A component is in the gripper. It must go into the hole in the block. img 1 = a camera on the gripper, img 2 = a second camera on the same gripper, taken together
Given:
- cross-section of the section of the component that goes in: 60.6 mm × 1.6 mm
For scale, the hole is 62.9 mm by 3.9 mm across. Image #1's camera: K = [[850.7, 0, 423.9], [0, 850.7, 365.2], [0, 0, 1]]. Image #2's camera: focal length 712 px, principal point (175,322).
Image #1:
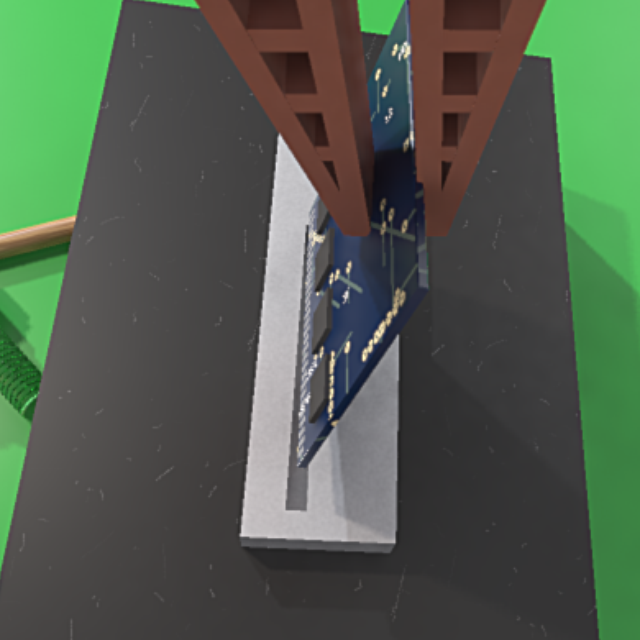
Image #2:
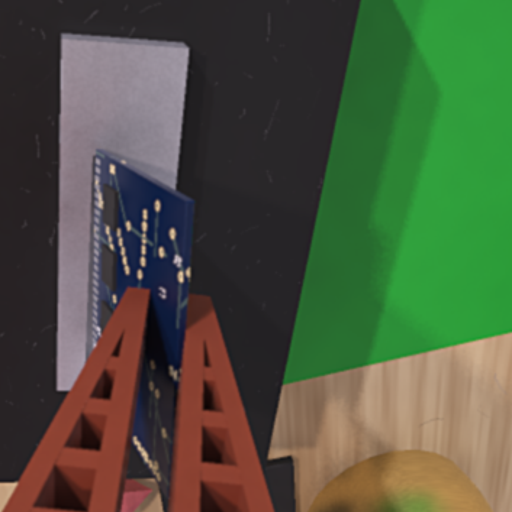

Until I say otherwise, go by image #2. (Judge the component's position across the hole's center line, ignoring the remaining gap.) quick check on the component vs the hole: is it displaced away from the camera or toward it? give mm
toward the camera, 3.6 mm
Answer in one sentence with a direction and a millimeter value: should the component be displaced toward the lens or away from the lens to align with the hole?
It should be displaced 3.6 mm away from the lens.
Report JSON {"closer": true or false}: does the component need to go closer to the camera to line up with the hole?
{"closer": false}
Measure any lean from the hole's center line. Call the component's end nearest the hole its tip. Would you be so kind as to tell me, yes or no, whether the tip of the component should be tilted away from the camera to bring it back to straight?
No
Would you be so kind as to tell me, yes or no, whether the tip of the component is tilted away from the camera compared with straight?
Yes
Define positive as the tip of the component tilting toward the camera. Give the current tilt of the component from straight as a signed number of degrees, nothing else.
-5.9
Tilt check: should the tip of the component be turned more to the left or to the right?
right
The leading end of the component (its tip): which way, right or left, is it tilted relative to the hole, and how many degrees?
Left, 14.0°
